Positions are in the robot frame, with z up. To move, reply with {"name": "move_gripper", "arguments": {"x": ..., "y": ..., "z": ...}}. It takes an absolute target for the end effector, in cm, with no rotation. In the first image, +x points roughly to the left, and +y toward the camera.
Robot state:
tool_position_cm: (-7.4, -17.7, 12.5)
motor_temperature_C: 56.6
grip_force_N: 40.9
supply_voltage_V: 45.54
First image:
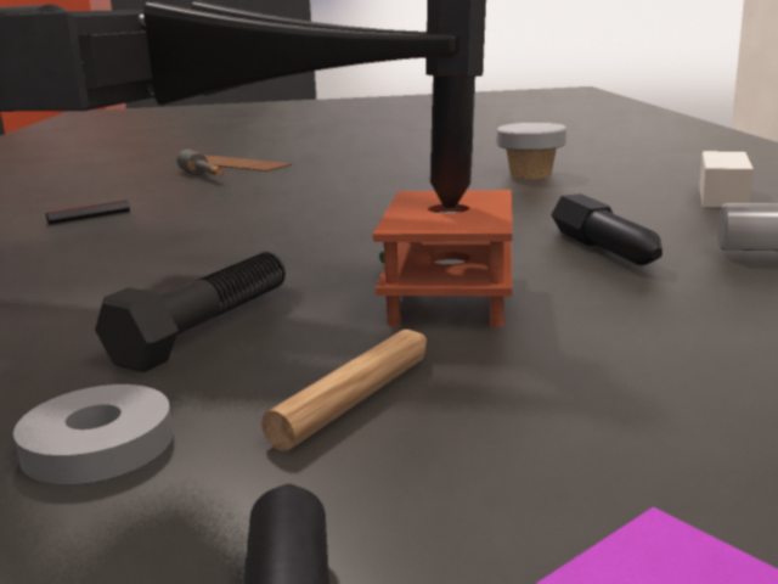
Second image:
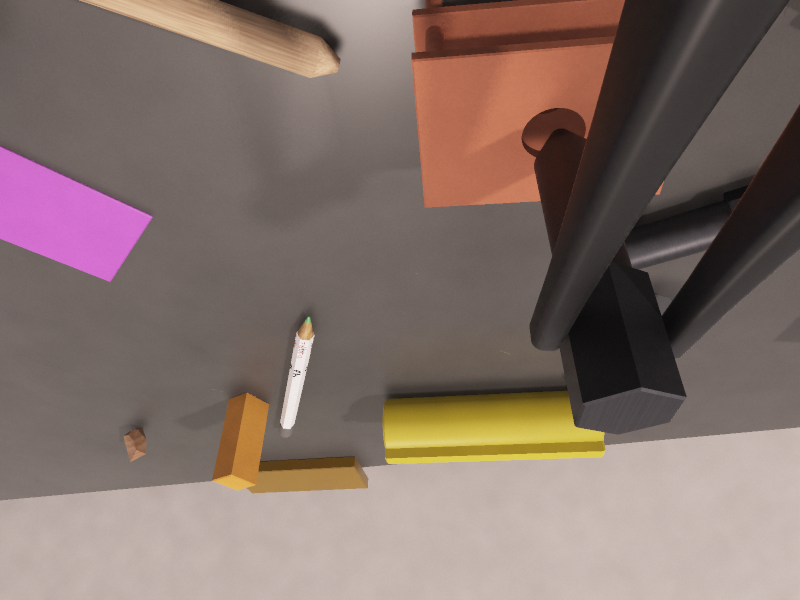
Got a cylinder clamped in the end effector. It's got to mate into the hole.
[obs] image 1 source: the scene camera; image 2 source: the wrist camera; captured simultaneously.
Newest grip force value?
40.9 N
